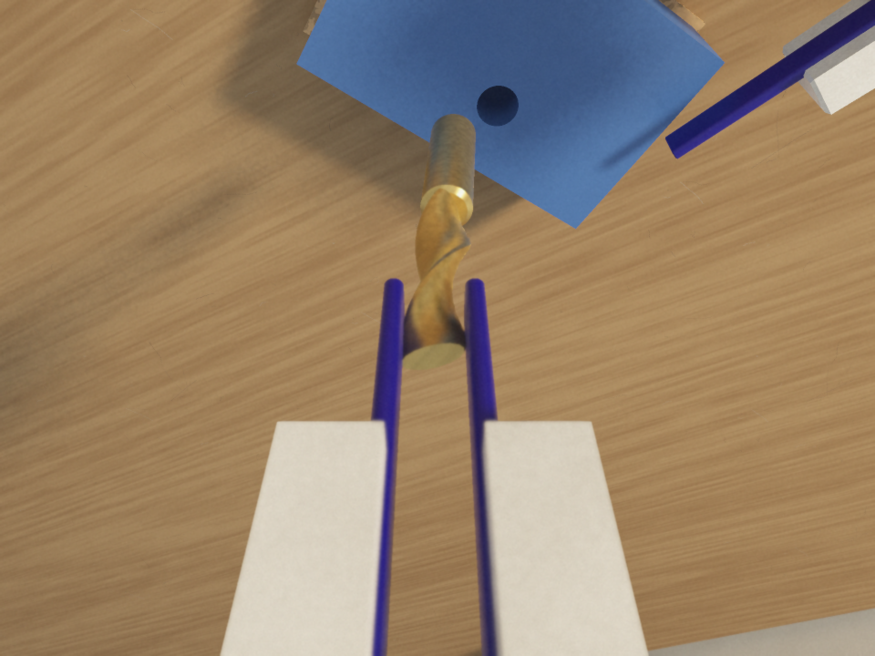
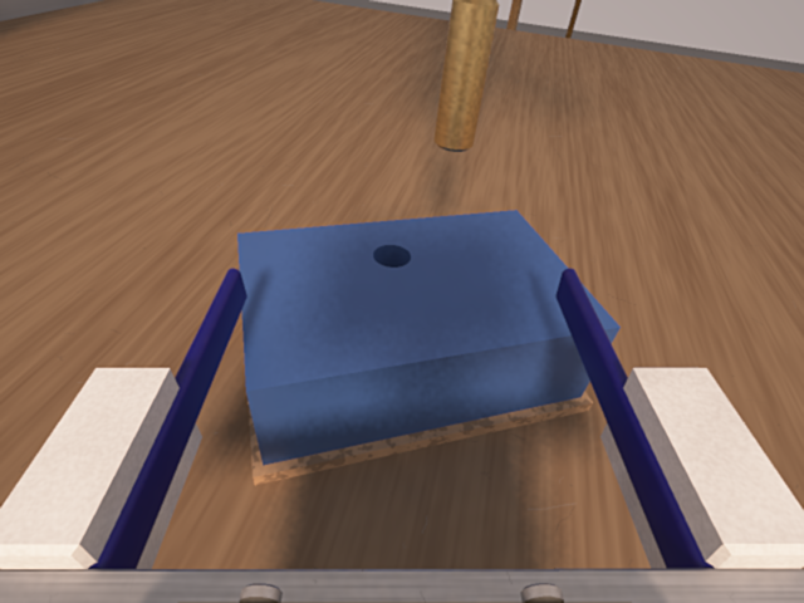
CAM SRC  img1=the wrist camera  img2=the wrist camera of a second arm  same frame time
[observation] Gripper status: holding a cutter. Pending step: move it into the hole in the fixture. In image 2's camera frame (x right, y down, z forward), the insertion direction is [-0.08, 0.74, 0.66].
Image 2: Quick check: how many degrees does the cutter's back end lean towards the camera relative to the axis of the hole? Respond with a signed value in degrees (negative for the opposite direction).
-3
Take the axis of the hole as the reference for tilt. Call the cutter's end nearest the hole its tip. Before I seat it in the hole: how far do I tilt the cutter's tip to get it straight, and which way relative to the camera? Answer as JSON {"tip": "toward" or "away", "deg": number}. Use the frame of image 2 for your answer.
{"tip": "away", "deg": 3}
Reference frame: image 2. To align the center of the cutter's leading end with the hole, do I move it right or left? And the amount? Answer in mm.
Left, 15.0 mm
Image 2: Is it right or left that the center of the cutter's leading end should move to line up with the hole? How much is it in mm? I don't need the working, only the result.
Left, 15.0 mm
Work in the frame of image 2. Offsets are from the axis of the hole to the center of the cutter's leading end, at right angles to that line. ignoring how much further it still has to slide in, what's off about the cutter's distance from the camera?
it's too far
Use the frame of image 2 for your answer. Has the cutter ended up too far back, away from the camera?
Yes
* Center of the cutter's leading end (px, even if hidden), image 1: [453, 133]
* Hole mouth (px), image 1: [497, 106]
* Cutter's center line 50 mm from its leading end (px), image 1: [443, 242]
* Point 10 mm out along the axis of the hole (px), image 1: [499, 119]
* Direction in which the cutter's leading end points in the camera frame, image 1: [0.06, -0.67, 0.74]
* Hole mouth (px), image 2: [392, 255]
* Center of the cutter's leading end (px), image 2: [452, 146]
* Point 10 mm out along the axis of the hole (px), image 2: [394, 231]
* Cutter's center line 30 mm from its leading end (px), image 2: [471, 31]
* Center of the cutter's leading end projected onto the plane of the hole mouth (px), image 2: [435, 250]
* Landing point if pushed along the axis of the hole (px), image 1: [453, 80]
